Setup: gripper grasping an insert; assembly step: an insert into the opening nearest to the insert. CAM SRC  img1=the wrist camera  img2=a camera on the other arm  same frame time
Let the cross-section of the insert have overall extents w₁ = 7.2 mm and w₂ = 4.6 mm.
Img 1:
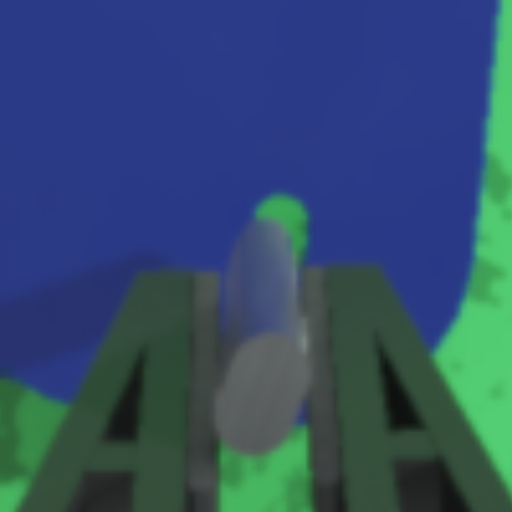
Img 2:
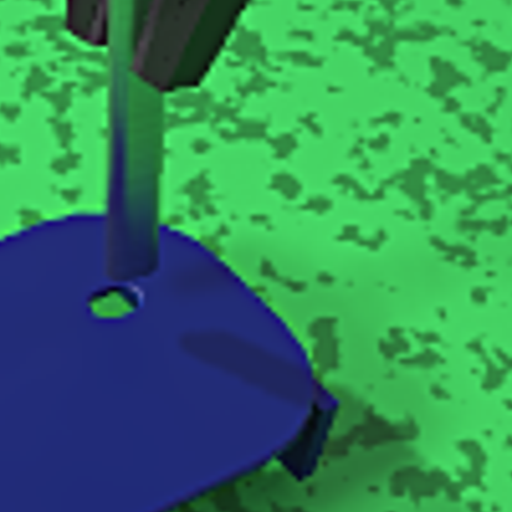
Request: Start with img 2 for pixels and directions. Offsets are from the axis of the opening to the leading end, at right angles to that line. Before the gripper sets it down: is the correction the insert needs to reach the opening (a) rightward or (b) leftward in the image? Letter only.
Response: b
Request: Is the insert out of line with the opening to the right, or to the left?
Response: right
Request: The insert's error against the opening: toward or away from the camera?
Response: Toward
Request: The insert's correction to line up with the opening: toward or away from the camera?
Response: Away
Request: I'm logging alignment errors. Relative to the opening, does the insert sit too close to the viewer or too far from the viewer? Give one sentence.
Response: It sits too close to the viewer.
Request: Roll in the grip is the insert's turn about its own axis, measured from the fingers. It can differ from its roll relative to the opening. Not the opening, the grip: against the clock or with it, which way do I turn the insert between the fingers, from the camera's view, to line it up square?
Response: against
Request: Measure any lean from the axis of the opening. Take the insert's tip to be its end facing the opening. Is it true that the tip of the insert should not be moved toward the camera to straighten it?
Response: No
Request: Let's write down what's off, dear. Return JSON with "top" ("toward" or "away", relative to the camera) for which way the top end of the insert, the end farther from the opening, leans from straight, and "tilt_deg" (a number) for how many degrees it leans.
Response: {"top": "toward", "tilt_deg": 2}
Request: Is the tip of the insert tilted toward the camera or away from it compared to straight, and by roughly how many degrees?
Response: Away from the camera, 2°
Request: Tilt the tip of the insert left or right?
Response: Left
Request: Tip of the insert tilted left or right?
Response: Right
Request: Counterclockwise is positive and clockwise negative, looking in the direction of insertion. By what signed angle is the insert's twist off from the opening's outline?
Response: -16°
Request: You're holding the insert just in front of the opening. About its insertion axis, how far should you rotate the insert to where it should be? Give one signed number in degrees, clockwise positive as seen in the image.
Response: -16°
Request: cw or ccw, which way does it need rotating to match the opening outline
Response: ccw
